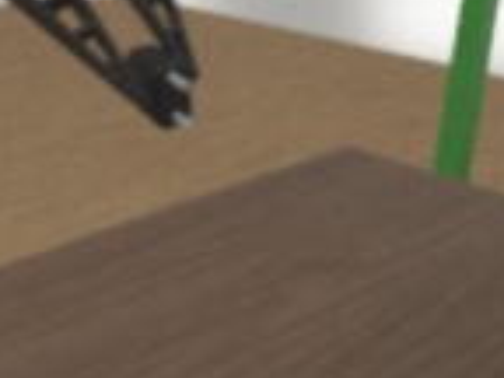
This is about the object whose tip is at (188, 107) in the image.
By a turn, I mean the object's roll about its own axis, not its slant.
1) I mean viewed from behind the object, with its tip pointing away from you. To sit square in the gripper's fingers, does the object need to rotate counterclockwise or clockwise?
Clockwise
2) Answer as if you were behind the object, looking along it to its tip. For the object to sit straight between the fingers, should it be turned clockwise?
Yes
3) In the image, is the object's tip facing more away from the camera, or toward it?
Toward
